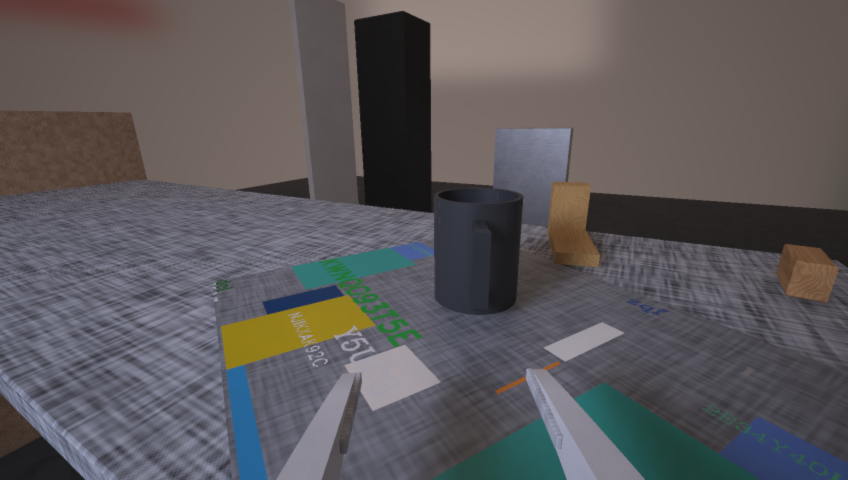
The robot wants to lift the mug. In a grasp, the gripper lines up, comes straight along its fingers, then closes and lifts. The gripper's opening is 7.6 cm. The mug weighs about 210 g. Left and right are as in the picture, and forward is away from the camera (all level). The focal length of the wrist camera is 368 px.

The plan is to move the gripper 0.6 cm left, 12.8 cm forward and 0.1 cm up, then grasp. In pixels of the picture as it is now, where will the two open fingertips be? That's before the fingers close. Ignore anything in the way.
[380, 269] and [476, 267]

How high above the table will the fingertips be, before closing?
4.2 cm

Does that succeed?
No.

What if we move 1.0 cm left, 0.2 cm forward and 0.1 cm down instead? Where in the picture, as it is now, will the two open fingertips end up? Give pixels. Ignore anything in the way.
[342, 376] and [504, 373]

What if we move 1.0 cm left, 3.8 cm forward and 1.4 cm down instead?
[355, 354] and [488, 352]

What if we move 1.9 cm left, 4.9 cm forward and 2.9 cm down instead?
[346, 364] and [469, 362]

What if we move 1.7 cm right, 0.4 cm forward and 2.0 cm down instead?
[401, 405] and [556, 402]

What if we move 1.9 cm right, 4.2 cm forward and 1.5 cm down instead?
[407, 351] and [537, 348]

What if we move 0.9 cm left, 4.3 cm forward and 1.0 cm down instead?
[358, 343] and [489, 340]

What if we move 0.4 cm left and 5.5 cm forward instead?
[369, 317] and [495, 314]

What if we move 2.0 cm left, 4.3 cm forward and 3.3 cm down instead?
[343, 376] and [470, 373]
